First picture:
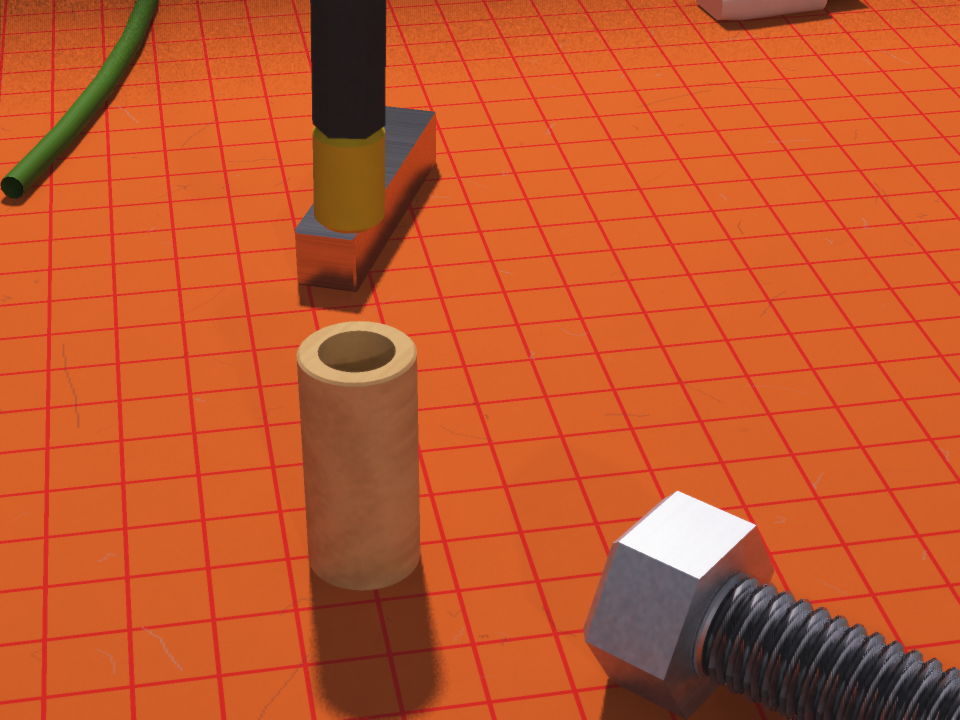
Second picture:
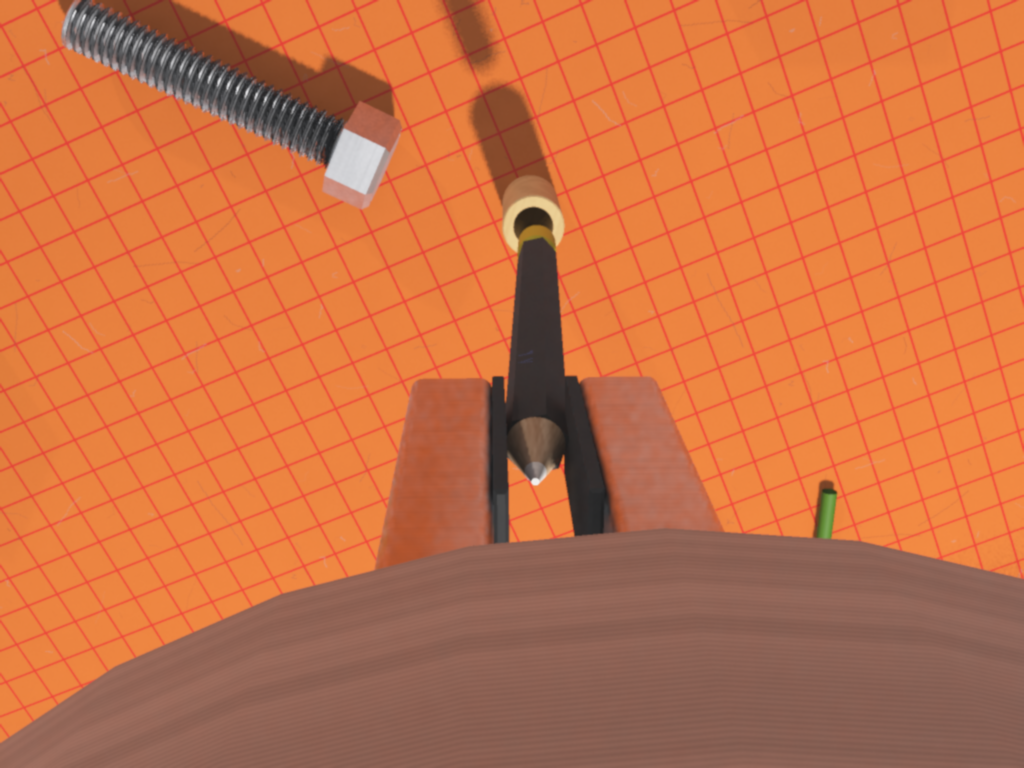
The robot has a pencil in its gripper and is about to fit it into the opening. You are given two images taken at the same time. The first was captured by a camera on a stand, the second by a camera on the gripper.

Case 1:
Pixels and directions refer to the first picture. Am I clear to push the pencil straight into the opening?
Yes. It's lined up and straight, so push it straight in.
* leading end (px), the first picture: [349, 220]
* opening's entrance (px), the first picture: [356, 351]
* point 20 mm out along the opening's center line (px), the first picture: [352, 228]
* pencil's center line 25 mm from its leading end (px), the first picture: [348, 50]
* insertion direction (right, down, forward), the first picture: [0.00, 0.84, 0.54]
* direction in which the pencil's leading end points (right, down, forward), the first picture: [-0.03, 0.84, 0.54]
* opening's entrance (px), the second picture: [533, 226]
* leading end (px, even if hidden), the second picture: [536, 243]
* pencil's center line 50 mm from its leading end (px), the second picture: [536, 293]
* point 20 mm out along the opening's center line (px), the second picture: [535, 241]
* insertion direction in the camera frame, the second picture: [-0.01, -0.34, 0.94]
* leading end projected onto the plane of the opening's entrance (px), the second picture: [534, 226]
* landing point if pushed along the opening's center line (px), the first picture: [354, 350]
